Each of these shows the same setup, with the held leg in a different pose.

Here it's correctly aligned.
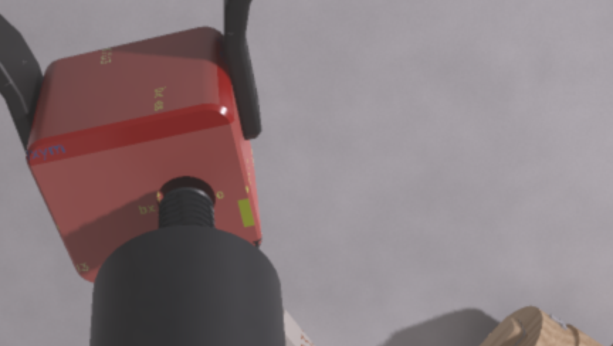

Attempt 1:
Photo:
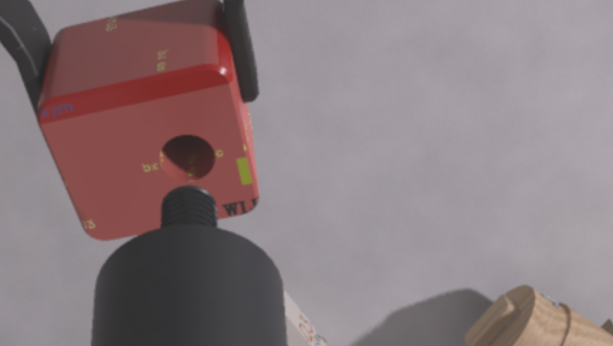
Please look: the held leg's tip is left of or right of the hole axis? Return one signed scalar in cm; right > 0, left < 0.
0.02

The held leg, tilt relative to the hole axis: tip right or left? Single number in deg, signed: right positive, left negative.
0
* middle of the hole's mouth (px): x=187, y=158
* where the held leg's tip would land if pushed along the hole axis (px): x=188, y=158
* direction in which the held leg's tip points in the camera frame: [-0.02, -0.71, 0.71]
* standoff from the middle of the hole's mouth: 1.46 cm

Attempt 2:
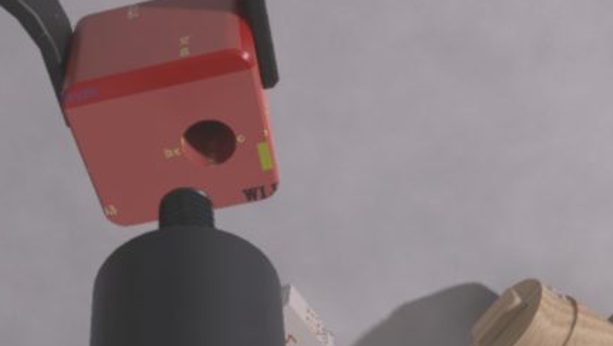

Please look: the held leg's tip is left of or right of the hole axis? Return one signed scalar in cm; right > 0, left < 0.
-0.45

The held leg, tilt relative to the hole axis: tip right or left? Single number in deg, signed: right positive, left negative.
0
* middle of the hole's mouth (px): x=209, y=143
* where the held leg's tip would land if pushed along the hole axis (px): x=185, y=149
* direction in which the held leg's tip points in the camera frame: [-0.03, -0.70, 0.71]
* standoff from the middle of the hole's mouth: 1.82 cm

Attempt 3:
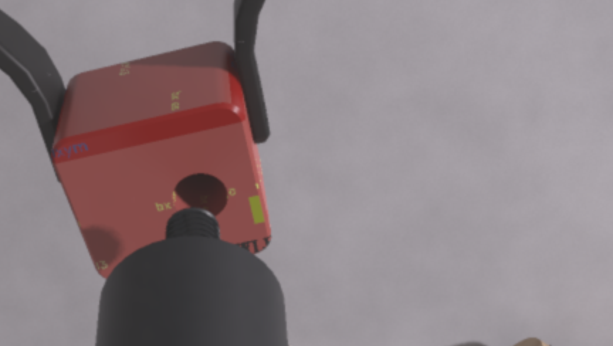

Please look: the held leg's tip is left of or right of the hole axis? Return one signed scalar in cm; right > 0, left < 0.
-0.16

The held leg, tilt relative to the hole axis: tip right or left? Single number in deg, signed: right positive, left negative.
1
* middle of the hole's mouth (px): x=200, y=197
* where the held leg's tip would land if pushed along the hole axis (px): x=192, y=197
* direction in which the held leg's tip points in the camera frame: [-0.01, -0.65, 0.76]
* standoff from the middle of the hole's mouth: 1.06 cm

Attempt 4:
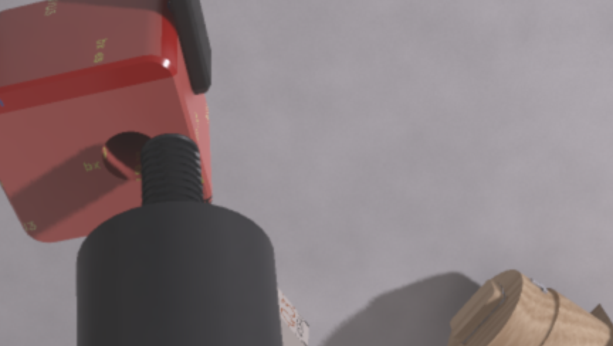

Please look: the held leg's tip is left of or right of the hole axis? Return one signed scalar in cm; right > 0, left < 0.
0.64

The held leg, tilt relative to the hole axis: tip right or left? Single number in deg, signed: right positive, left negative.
-3
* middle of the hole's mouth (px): x=131, y=156
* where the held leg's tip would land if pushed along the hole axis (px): x=170, y=131
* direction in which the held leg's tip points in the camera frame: [-0.06, -0.84, 0.55]
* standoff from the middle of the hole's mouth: 0.59 cm

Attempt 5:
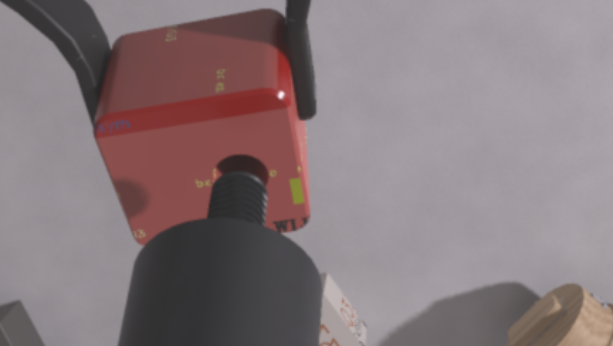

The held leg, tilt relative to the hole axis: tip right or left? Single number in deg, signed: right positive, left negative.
4
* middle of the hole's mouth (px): x=240, y=176
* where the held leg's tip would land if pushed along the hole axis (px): x=241, y=148
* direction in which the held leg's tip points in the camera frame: [0.11, -0.74, 0.66]
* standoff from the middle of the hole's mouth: 1.23 cm

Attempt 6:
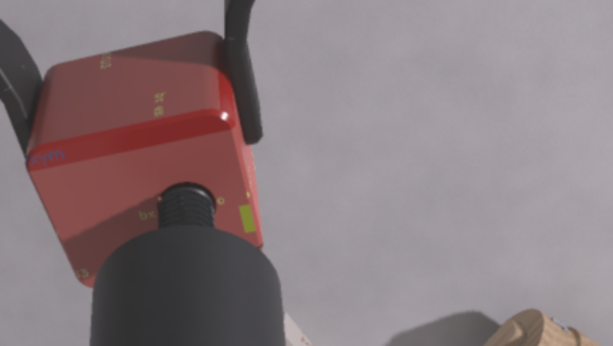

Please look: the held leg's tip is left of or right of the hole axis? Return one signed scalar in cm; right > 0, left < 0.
-0.01

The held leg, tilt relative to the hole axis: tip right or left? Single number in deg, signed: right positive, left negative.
0
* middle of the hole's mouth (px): x=186, y=206
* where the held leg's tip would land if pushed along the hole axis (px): x=186, y=206
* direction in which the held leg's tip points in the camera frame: [-0.03, -0.70, 0.71]
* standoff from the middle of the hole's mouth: 0.06 cm

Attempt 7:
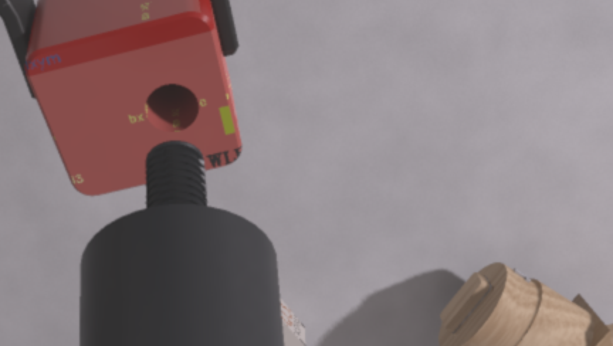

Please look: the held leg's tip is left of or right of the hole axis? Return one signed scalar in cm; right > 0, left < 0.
-0.02

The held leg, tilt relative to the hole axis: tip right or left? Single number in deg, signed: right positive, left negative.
1
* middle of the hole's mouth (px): x=172, y=108
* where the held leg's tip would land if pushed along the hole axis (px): x=169, y=80
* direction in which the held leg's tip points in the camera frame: [-0.05, -0.82, 0.57]
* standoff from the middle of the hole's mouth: 2.72 cm
